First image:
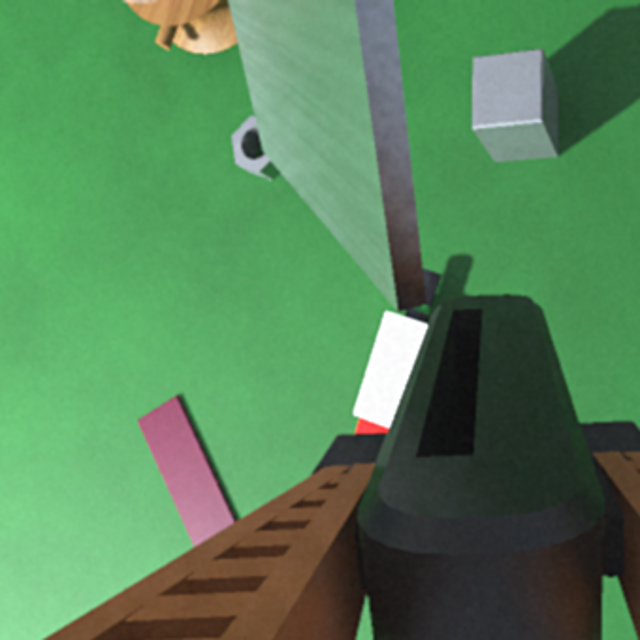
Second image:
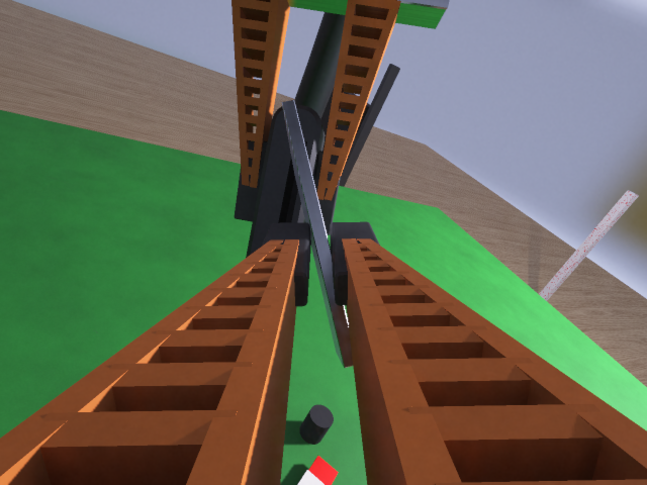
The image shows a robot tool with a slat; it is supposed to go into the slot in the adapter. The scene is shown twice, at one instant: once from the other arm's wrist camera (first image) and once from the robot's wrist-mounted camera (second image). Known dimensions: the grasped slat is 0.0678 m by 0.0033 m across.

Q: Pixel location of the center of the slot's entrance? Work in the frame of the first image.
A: [459, 358]

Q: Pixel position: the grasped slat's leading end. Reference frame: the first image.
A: [326, 211]

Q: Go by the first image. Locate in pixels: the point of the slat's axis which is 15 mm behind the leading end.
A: [304, 96]

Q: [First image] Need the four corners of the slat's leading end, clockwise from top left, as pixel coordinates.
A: [263, 153], [282, 149], [427, 305], [398, 313]

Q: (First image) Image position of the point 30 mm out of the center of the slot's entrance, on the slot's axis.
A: [445, 121]

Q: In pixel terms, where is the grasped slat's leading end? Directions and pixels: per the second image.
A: [318, 259]

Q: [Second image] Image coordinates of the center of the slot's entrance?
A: [284, 223]

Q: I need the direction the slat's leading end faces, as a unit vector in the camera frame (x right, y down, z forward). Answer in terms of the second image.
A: [0.00, 0.20, 0.98]

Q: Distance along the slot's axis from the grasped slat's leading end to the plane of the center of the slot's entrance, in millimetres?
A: 19.5 mm

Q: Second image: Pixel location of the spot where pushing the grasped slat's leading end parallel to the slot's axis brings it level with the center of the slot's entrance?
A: [322, 253]

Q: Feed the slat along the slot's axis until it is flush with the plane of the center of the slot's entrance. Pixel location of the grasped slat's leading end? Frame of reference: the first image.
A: [343, 347]

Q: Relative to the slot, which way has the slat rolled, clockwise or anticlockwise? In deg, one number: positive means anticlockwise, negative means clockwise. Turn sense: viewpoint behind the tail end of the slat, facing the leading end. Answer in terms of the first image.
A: 25.2

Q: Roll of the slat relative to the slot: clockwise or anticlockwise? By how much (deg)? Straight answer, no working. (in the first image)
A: 25.2° anticlockwise

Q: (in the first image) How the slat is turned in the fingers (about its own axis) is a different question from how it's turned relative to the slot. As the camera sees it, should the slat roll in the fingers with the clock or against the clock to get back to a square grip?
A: with the clock

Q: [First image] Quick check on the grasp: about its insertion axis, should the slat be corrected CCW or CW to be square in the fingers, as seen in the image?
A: CW

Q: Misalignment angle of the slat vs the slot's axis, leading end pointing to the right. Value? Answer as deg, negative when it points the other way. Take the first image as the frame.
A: 2.5

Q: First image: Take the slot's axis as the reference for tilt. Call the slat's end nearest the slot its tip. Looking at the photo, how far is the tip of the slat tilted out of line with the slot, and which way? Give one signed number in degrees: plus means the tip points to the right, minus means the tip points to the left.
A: 2.5°

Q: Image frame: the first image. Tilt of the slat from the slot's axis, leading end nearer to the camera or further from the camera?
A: Further

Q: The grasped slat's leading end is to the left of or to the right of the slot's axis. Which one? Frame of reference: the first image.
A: Left

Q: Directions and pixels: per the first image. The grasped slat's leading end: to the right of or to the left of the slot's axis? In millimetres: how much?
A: 16.5 mm left

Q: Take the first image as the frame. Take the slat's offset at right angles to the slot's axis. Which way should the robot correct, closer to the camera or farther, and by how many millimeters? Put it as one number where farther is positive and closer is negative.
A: -12.0 mm

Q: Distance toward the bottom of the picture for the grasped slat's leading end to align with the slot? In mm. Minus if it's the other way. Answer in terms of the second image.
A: -12.9
